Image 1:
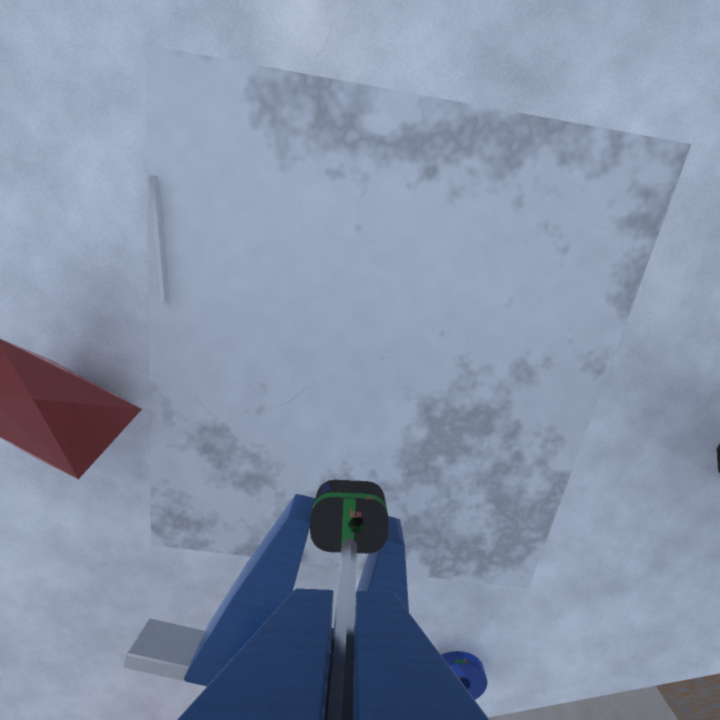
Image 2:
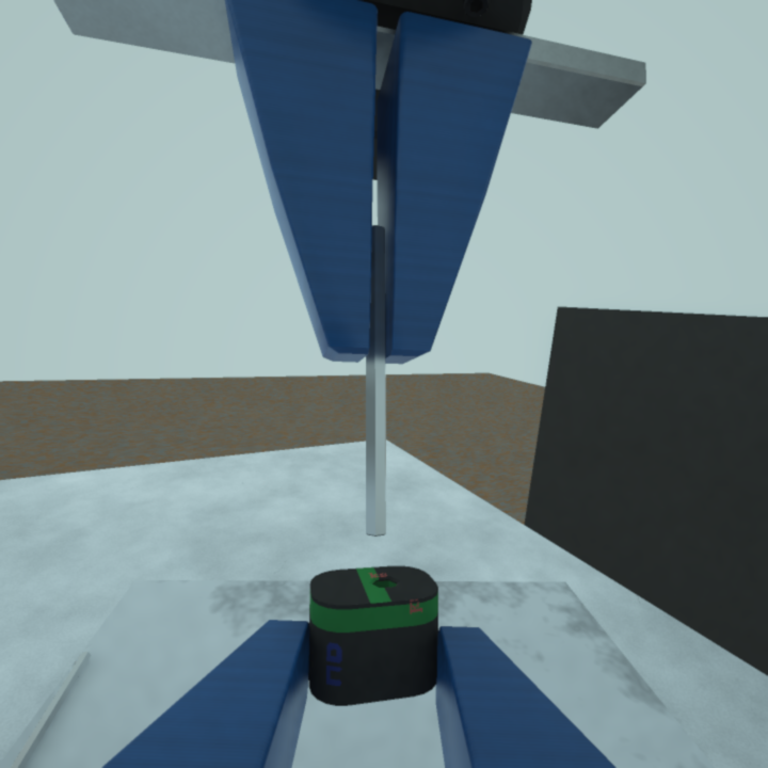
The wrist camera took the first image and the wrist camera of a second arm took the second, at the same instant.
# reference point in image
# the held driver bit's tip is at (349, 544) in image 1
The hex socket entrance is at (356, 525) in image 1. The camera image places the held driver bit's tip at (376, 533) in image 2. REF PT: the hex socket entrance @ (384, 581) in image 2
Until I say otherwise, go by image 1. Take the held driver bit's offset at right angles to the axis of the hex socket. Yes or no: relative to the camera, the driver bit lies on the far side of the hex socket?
Yes

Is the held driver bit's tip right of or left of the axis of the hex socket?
Left

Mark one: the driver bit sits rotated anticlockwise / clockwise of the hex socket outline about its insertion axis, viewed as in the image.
anticlockwise

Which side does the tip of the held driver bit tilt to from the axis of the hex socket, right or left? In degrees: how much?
1° right
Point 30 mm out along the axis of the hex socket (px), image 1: (356, 586)
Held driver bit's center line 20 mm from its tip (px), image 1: (346, 589)
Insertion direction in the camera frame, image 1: [-0.01, -0.04, 1.00]
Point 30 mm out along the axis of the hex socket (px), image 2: (386, 424)
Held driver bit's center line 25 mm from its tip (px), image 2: (375, 401)
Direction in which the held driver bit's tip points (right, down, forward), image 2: [0.00, 1.00, -0.07]
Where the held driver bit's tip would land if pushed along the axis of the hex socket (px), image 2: (375, 585)
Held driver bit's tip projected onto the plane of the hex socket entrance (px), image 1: (349, 529)

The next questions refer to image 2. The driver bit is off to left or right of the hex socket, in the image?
Left

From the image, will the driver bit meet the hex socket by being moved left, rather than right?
No
